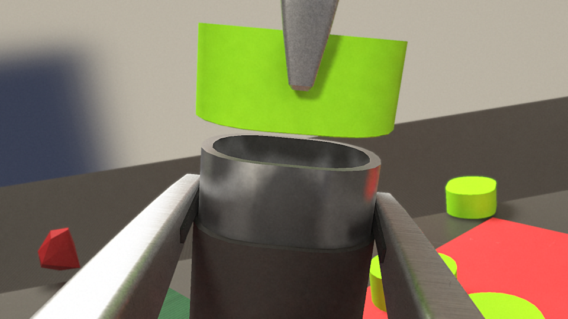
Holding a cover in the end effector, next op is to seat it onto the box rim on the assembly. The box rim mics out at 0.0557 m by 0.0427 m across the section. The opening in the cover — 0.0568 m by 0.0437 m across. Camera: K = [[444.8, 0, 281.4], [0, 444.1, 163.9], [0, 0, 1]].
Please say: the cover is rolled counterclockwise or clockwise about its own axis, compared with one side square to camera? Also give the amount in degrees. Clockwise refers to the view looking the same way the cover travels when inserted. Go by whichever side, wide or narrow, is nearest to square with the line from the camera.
4.7° counterclockwise

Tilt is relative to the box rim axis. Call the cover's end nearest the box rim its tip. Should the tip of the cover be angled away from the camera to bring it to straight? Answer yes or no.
no

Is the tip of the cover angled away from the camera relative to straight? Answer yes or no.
yes

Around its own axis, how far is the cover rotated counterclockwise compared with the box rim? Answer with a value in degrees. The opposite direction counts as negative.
4.8

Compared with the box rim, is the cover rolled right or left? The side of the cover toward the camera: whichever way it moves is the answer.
right

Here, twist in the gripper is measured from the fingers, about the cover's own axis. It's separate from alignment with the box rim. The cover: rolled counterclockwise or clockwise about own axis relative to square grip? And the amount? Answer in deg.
4.8° counterclockwise

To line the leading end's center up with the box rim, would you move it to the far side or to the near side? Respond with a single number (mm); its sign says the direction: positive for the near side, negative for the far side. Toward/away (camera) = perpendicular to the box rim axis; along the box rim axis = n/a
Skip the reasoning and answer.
0.2

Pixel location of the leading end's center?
[294, 117]

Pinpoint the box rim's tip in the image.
[291, 149]

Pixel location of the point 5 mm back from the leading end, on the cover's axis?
[295, 101]

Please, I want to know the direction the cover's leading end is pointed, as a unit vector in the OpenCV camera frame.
[-0.09, 0.95, 0.29]

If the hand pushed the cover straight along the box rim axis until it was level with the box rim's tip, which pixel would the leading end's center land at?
[291, 149]

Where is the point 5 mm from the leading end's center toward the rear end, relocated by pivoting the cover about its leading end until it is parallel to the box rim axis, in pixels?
[295, 101]
